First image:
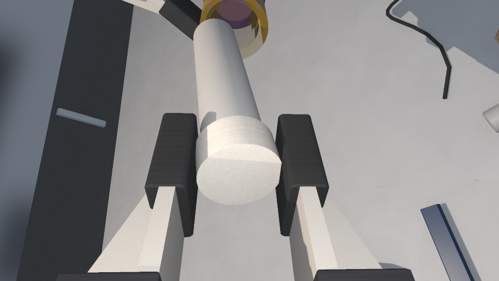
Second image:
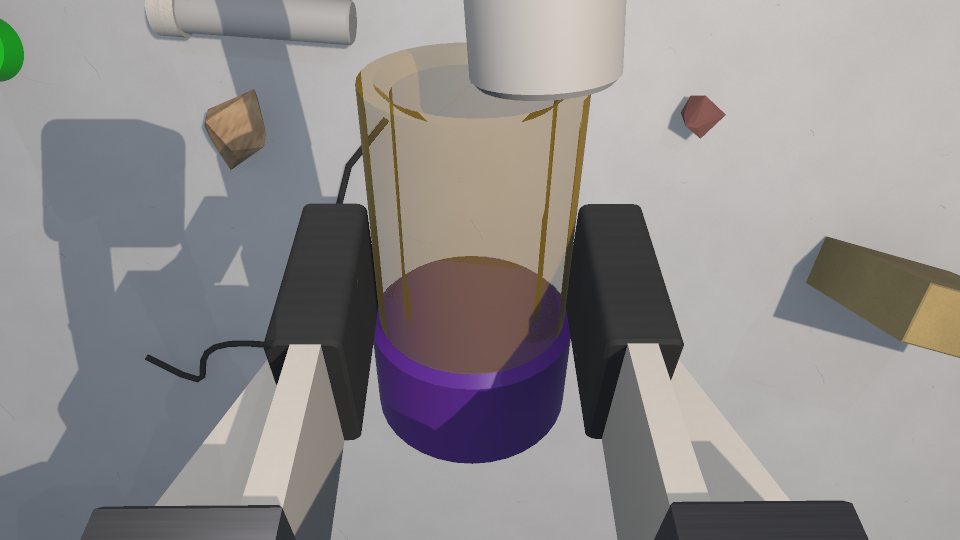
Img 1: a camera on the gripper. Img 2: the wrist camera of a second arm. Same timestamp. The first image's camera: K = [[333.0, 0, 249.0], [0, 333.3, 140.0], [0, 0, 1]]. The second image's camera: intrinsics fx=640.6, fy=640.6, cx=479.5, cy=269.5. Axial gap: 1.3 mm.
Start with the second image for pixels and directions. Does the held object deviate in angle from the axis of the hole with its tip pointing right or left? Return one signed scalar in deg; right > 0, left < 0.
5

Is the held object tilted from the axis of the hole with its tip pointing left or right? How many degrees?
right, 5 degrees

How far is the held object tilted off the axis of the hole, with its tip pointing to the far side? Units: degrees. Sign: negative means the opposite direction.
-5

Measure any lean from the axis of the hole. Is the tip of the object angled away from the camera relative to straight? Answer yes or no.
no

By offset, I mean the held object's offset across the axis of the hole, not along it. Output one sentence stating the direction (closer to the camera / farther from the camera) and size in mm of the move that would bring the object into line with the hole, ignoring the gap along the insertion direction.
Move it 4 mm farther from the camera.

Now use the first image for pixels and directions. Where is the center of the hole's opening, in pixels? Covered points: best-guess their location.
(234, 28)

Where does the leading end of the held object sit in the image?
(214, 38)

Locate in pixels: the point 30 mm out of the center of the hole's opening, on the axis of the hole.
(233, 58)

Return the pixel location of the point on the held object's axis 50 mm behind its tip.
(225, 97)

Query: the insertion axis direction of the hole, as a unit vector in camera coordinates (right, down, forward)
[-0.03, -0.65, 0.76]

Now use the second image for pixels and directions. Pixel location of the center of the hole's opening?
(473, 78)

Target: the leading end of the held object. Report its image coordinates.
(545, 81)

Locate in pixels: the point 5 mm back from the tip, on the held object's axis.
(544, 41)

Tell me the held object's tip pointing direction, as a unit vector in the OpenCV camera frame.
[0.07, 0.86, 0.51]

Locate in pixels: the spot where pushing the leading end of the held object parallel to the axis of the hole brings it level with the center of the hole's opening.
(544, 90)

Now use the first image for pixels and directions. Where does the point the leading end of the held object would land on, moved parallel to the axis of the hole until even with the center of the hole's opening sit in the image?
(214, 37)

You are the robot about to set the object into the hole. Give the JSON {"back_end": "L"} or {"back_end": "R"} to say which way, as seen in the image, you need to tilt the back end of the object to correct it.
{"back_end": "L"}
